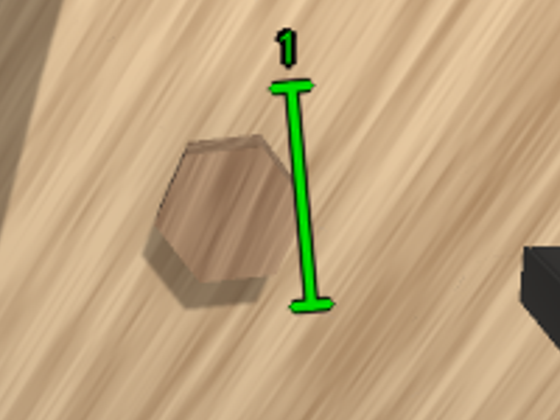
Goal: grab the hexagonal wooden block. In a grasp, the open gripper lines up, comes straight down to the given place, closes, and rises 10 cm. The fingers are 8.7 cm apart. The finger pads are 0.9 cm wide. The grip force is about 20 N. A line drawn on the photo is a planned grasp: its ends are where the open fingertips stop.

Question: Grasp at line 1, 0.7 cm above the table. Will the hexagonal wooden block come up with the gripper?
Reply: No.
